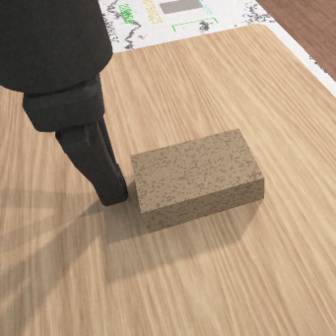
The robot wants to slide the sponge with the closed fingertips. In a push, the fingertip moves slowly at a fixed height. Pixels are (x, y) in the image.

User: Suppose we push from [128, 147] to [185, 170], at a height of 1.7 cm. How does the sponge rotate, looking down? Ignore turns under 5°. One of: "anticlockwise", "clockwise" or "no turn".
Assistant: anticlockwise
